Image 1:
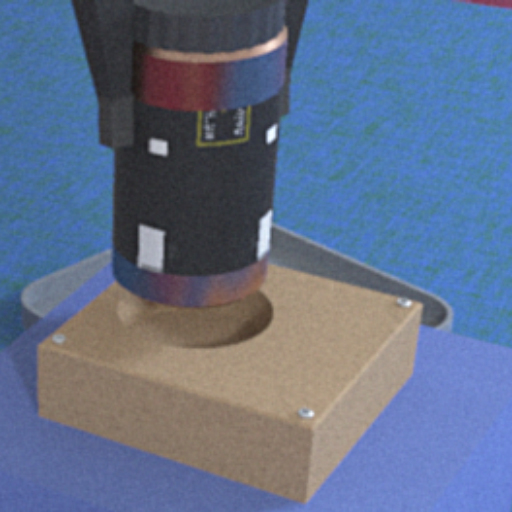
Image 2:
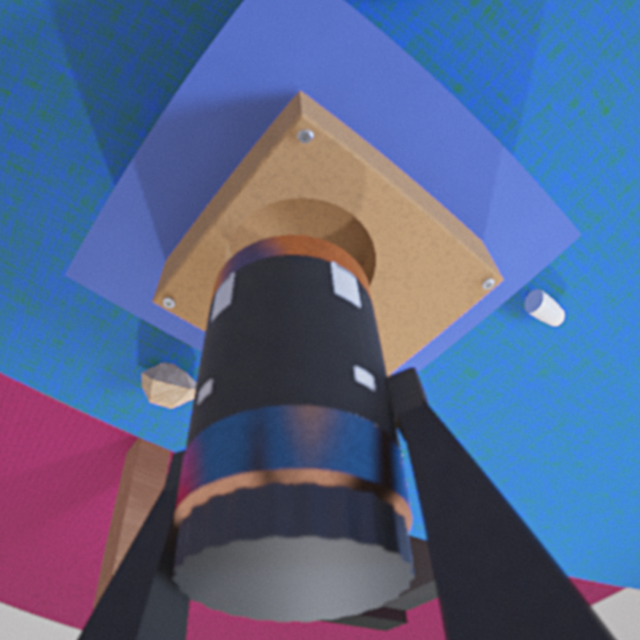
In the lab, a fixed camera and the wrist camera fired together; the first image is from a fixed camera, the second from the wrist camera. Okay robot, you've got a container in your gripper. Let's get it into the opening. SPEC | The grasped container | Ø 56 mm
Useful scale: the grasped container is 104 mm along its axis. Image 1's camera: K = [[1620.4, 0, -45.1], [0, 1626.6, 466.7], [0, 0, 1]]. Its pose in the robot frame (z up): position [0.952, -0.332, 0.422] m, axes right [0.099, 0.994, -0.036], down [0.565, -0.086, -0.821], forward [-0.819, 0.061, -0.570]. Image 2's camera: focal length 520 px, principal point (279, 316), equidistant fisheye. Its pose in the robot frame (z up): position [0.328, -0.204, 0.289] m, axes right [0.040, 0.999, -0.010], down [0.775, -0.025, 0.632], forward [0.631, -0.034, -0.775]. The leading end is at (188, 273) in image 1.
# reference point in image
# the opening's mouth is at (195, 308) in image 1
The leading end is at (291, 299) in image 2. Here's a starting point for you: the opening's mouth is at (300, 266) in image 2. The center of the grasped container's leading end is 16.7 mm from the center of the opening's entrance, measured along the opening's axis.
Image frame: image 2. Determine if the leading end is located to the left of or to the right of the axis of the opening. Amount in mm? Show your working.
Leading end at (291, 299), opening at (300, 266)
Gap along the axis ≈ 16.7 mm
Pushed straight in, it lands at (291, 273)
Its miss has a component of 10.1 px to the left
Scale that way ≈ 2.64 px/mm
Offset = 10.1 / 2.64 = 3.8 mm
Final answer: Left, 3.8 mm
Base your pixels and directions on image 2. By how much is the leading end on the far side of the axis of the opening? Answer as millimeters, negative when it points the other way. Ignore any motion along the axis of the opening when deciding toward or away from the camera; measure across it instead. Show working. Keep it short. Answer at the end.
Image 2: leading end at (291, 299), opening at (300, 266)
Image 1: leading end at (188, 273), opening at (195, 308)
Let g be the gap along the axis, d the offset away from image 2's camera, and s the offset to the right in image 2
s ≈ -3.8 mm
In image 2 it looks 11.8 mm out along the axis: 0.56 g + 0.83 d + 0.01 s = 11.8
In image 1 it looks 12.6 mm out along the axis: 0.87 g - 0.47 d + 0.12 s = 12.6
Solving: g = 16.6 mm, d = 3.0 mm
Final answer: 3.0
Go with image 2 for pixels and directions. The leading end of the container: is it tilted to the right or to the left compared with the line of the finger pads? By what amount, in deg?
Right, 4 degrees
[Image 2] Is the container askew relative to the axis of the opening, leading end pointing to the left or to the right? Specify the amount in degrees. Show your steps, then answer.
Leading end at (291, 299)
50 mm back along its center line: (292, 407)
If it were straight, that would be at (292, 407)
The difference has a component of 0.0 px to the right
At about 3.53 px/mm, that's 0.0 / 3.53 = 0.0 mm
Its back end leans asin(0.0 / 50) = 0° that way
Final answer: 0 degrees
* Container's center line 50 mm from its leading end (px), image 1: (195, 144)
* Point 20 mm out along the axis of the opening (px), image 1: (197, 260)
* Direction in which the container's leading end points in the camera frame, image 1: [0.04, 0.82, 0.57]
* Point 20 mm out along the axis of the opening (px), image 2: (302, 298)
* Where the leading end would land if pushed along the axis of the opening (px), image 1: (186, 313)
